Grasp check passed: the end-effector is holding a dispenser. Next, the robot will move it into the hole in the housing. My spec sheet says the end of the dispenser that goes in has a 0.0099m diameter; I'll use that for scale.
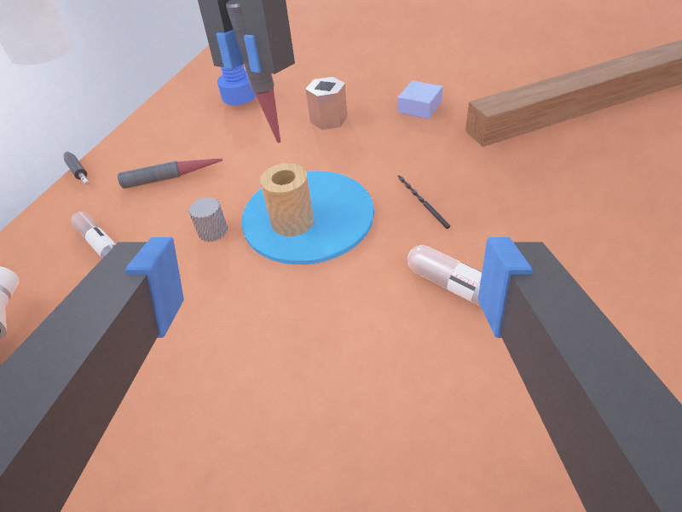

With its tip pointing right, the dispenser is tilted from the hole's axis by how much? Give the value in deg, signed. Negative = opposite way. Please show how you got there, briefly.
Tip at (279, 142)
50 mm back along its center line: (252, 50)
If it were straight, that would be at (260, 50)
The difference has a component of 7.9 px left
At about 2.15 px/mm, that's 7.9 / 2.15 = 3.7 mm
Its upper end leans asin(3.7 / 50) = 4° that way, so its tip points right
=> 4
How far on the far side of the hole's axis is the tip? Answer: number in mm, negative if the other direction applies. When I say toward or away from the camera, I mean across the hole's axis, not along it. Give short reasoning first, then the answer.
Tip at (279, 142), hole at (283, 177)
Gap along the axis ≈ 19.7 mm
Pushed straight in, it lands at (285, 171)
Its miss has a component of 5.5 px farther from the camera
Scale that way ≈ 1.06 px/mm
Offset = 5.5 / 1.06 = 5.2 mm
=> 5.2
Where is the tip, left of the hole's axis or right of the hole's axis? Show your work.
Tip at (279, 142), hole at (283, 177)
Gap along the axis ≈ 19.7 mm
Pushed straight in, it lands at (285, 171)
Its miss has a component of 2.7 px right
Scale that way ≈ 1.77 px/mm
Offset = 2.7 / 1.77 = 1.5 mm
=> Right
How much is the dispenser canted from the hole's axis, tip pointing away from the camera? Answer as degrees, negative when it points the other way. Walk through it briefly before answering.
Tip at (279, 142)
50 mm back along its center line: (252, 50)
If it were straight, that would be at (260, 50)
The difference has a component of 2.2 px farther from the camera
At about 0.91 px/mm, that's 2.2 / 0.91 = 2.4 mm
Its upper end leans asin(2.4 / 50) = 3° that way, so its tip points closer to the camera
=> -3
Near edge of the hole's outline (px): (284, 184)
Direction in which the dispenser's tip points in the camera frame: [0.16, 0.70, 0.70]
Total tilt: 5°
